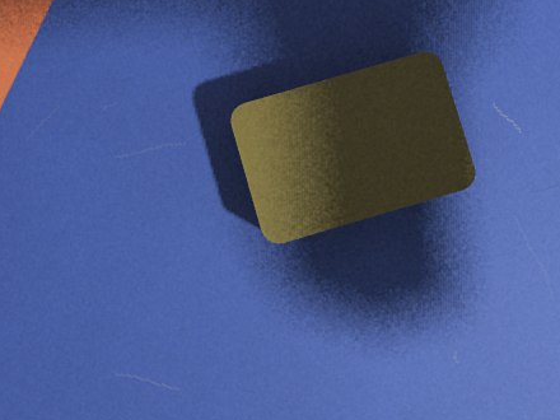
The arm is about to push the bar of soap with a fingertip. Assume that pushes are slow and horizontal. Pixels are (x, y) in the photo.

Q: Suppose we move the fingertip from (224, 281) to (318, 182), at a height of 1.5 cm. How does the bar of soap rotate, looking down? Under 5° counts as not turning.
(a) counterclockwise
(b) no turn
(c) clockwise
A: b
